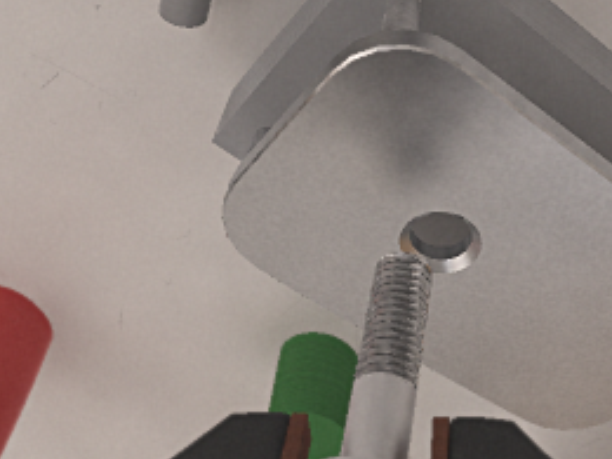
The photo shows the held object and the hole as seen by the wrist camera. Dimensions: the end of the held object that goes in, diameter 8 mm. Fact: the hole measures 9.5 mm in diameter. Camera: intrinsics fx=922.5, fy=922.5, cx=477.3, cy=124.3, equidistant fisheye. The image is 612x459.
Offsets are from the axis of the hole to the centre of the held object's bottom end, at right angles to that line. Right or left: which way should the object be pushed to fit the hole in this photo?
It should be pushed to the right.
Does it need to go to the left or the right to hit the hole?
right
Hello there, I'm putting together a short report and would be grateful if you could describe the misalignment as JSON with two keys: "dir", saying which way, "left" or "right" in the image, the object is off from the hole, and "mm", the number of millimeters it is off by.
{"dir": "left", "mm": 4.9}
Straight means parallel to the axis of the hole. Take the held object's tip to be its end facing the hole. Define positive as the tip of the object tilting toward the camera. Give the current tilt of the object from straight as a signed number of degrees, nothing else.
5
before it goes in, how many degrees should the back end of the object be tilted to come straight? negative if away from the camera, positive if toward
+5°
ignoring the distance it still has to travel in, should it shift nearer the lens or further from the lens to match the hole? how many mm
further from the lens, 5.7 mm
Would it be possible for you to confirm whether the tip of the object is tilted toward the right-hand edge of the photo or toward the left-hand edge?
It is tilted toward the right-hand edge.
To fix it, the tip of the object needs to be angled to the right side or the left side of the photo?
It needs to be angled to the left side.
